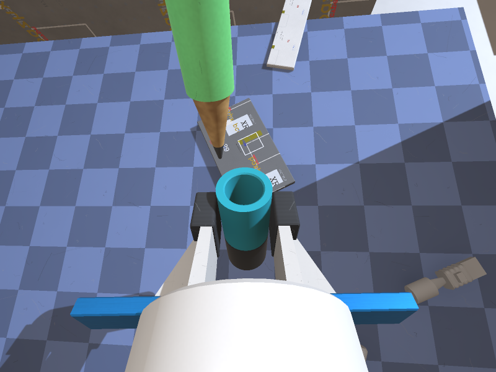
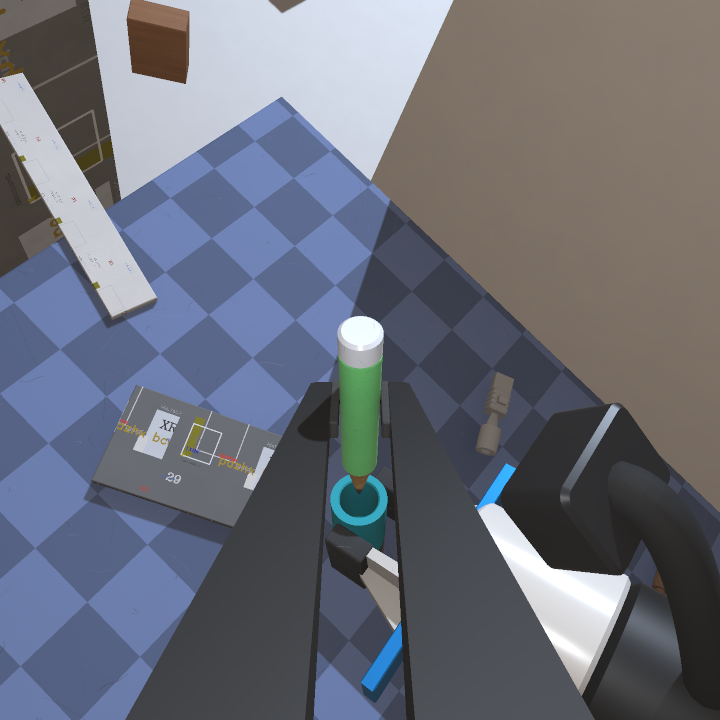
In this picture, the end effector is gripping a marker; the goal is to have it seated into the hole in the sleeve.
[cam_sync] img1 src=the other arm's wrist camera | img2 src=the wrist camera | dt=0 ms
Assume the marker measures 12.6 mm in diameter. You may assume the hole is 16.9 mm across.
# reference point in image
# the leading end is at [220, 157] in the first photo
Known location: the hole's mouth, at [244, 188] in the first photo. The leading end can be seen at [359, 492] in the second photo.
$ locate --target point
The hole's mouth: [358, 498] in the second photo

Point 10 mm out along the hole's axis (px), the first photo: [243, 172]
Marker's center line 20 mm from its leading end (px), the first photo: [212, 105]
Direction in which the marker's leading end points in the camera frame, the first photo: [0.01, 0.63, 0.78]
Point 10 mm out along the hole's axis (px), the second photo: [358, 487]
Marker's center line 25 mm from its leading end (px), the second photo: [359, 460]
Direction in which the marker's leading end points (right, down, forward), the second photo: [-0.01, 0.63, 0.78]
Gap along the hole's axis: 24 mm
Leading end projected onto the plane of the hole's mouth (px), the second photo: [359, 518]
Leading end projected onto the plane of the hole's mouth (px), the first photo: [226, 198]
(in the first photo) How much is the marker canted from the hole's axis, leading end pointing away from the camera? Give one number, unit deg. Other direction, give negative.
0.3
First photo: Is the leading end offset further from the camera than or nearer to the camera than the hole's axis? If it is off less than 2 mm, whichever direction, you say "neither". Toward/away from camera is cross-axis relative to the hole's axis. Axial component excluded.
Nearer
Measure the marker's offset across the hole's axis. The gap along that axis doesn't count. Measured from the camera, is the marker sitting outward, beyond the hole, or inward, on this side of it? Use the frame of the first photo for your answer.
Inward
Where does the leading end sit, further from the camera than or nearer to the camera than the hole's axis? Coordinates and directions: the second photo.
Nearer
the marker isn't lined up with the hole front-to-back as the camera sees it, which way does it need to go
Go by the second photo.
back, away from the camera
